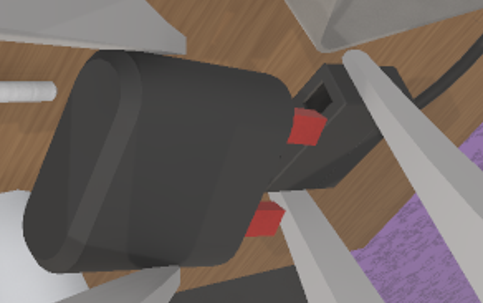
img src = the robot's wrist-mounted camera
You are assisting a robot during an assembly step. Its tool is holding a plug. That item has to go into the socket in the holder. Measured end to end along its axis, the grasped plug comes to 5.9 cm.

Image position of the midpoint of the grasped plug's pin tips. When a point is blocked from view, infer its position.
(295, 173)

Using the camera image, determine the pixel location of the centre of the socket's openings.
(291, 130)

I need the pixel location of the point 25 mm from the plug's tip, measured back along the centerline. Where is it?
(213, 168)

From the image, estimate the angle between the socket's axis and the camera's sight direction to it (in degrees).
48°

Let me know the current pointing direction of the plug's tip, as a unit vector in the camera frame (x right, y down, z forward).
[0.61, 0.10, 0.79]

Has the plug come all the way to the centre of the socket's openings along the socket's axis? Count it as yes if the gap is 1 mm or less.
No

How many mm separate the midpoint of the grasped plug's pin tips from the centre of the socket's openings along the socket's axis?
14.5 mm

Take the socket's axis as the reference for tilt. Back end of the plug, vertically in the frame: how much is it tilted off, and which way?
4°, up

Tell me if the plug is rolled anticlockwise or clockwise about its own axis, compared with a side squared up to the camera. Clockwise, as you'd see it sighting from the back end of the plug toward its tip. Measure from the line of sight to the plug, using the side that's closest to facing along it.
Clockwise

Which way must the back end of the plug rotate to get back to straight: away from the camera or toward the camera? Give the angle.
Away from the camera, 9°

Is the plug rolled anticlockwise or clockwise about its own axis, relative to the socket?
Anticlockwise

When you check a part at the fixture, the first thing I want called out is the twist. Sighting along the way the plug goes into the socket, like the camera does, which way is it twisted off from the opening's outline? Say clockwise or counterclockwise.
counterclockwise

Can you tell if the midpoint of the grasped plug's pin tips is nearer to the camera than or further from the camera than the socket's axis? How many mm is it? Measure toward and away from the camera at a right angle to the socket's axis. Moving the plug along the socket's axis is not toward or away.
Nearer, 17.2 mm

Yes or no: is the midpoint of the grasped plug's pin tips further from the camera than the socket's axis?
No

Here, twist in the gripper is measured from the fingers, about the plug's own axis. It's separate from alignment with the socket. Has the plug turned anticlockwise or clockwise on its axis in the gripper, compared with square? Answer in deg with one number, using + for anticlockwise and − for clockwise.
-25
